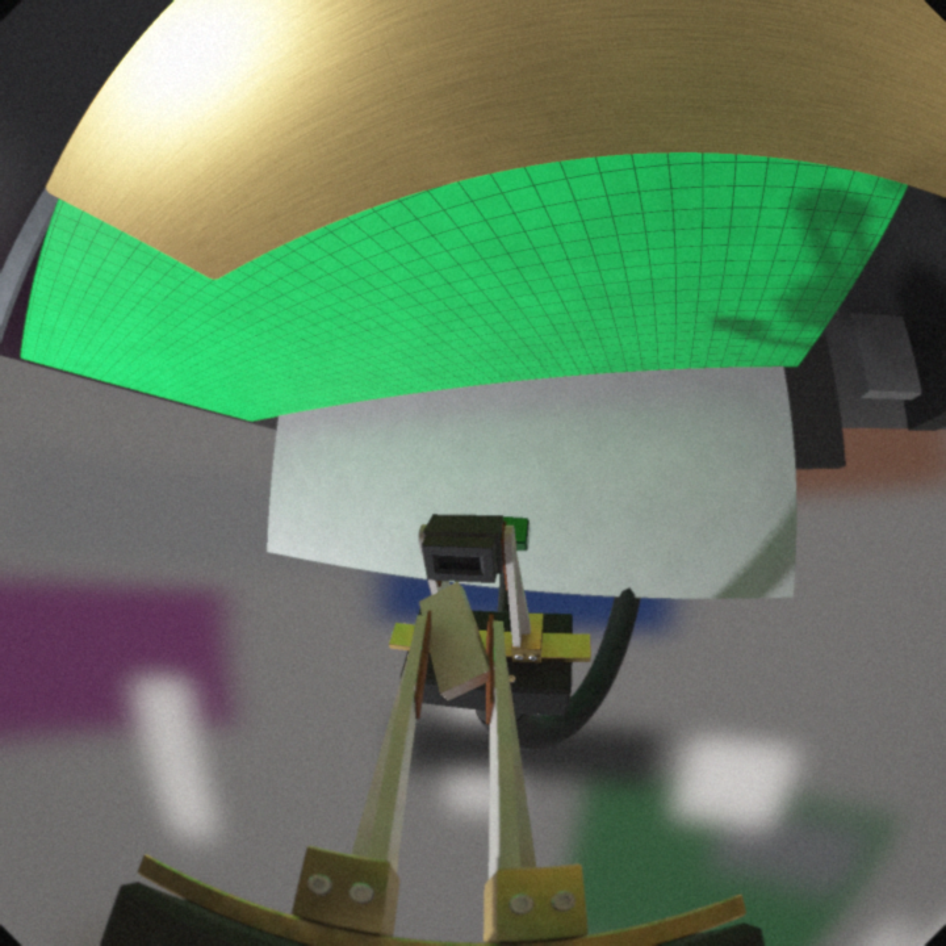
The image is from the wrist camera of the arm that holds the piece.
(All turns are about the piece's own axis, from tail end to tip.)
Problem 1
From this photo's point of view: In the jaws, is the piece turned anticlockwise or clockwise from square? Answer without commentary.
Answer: Anticlockwise
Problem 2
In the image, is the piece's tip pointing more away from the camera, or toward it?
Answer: Away
